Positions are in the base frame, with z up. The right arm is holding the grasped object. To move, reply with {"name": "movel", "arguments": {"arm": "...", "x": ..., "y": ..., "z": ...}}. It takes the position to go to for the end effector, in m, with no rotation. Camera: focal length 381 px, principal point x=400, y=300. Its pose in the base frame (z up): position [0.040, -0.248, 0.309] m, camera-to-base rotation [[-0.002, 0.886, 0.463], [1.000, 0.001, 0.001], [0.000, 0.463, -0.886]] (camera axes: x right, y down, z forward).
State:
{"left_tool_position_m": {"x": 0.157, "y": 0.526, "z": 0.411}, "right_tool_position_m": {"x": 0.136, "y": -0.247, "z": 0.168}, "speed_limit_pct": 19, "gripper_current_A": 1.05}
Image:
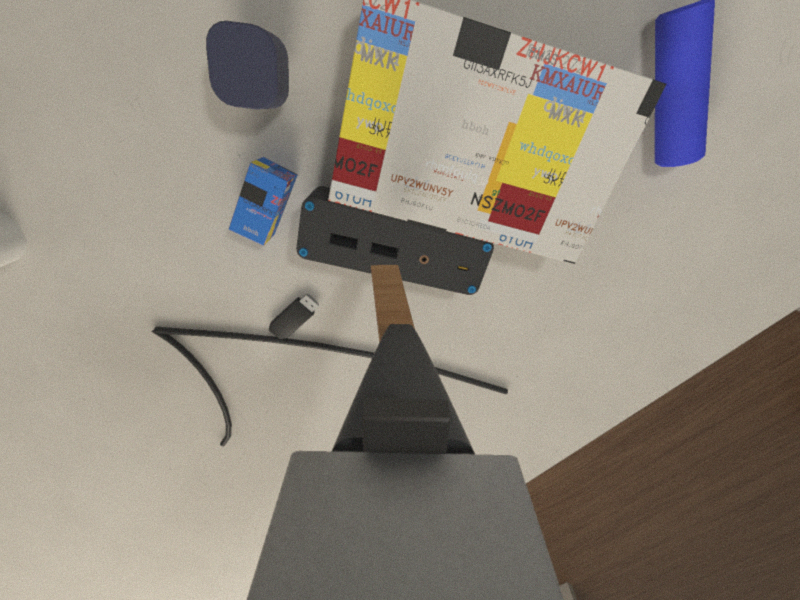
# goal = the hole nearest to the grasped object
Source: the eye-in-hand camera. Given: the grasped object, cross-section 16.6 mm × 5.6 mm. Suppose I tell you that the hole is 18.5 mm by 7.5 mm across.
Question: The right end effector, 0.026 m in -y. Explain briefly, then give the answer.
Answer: Now at {"x": 0.136, "y": -0.247, "z": 0.168}
Move by {"x": 0.000, "y": -0.026, "z": 0.000}
x: 0.136 + 0.000 = 0.136
y: -0.247 - 0.026 = -0.273
z: 0.168 + 0.000 = 0.168
So: {"name": "movel", "arguments": {"arm": "right", "x": 0.136, "y": -0.273, "z": 0.168}}
